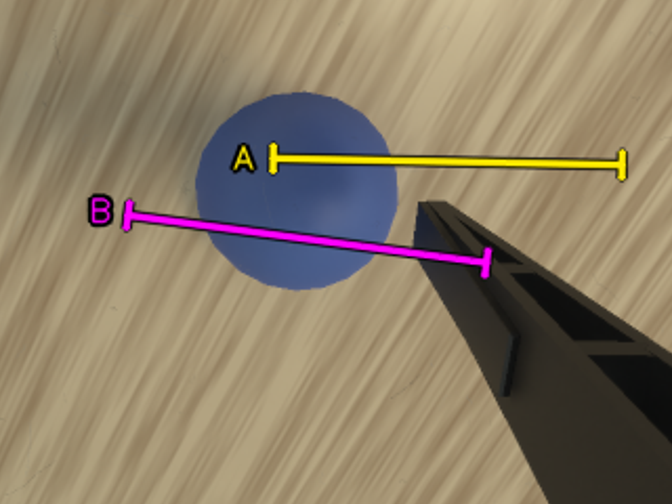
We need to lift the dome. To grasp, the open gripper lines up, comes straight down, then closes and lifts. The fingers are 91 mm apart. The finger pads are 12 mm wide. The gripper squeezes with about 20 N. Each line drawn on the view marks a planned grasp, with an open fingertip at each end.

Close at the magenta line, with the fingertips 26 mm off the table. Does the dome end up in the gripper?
No
